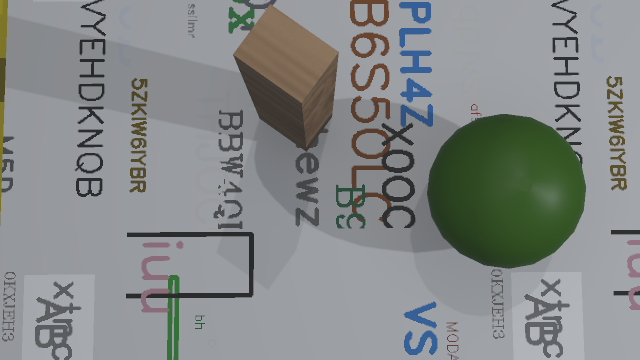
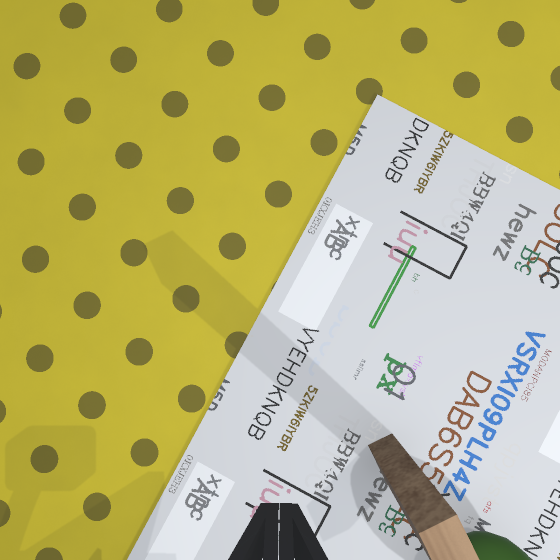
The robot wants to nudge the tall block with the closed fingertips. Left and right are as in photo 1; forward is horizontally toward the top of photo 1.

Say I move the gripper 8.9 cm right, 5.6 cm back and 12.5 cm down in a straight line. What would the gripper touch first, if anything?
Nothing
